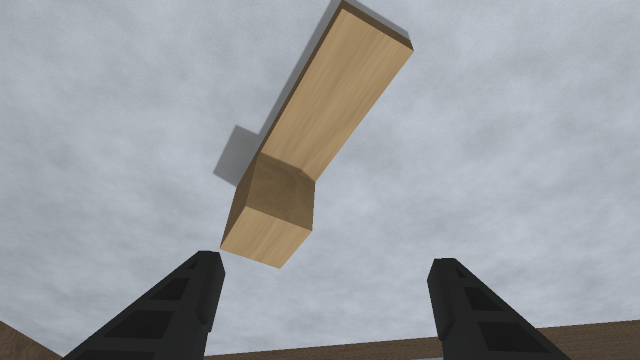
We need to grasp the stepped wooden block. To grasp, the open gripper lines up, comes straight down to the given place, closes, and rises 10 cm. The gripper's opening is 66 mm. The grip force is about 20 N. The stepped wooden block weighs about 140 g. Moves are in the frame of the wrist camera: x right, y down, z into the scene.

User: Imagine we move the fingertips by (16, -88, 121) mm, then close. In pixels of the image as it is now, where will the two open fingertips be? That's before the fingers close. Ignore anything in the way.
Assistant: (296, 83) and (400, 85)

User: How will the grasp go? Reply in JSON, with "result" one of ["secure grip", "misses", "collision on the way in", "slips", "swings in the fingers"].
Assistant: {"result": "collision on the way in"}

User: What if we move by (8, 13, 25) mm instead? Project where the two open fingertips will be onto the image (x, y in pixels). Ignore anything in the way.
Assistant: (261, 282) and (432, 288)

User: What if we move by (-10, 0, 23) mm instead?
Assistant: (212, 249) and (386, 254)

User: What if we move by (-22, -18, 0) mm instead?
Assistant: (155, 206) and (361, 212)

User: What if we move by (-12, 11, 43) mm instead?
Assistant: (219, 266) and (372, 270)

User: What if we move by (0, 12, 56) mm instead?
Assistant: (253, 262) and (395, 266)

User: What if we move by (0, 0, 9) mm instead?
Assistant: (229, 256) and (422, 262)

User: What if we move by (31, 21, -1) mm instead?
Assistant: (318, 328) and (528, 336)
